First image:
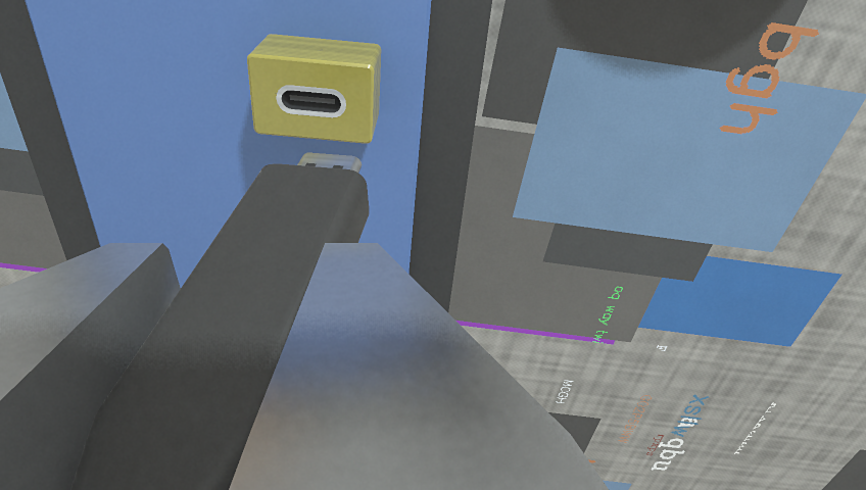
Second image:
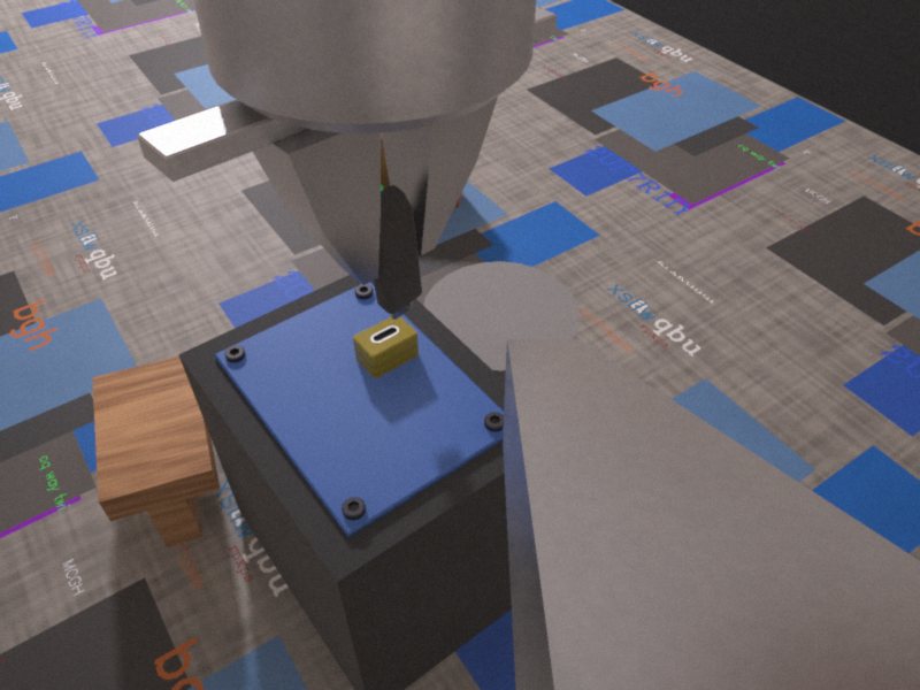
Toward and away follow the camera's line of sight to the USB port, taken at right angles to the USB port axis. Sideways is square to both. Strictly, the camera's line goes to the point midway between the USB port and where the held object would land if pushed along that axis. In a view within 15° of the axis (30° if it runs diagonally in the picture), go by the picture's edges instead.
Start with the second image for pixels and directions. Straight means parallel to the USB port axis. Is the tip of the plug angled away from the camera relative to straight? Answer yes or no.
yes
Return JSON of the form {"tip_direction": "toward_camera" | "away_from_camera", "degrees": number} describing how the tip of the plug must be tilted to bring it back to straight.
{"tip_direction": "toward_camera", "degrees": 8}
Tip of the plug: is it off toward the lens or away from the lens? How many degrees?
Away from the lens, 8°
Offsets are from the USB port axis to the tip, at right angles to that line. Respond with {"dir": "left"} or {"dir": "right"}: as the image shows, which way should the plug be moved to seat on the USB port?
{"dir": "left"}
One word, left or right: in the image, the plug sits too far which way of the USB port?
right
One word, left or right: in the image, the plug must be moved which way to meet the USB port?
left
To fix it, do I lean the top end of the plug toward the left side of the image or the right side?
Right side
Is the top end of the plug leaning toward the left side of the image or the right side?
Left side
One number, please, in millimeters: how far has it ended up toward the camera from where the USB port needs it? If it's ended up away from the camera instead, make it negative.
+1.1 mm
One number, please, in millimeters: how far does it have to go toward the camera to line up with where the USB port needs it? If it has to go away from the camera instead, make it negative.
-1.1 mm
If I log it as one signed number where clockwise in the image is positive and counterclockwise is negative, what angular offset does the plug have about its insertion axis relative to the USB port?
-5°
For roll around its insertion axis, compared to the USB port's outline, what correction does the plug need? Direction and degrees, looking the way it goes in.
Clockwise 5°
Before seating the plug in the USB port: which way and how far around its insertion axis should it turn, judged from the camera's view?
clockwise 5°
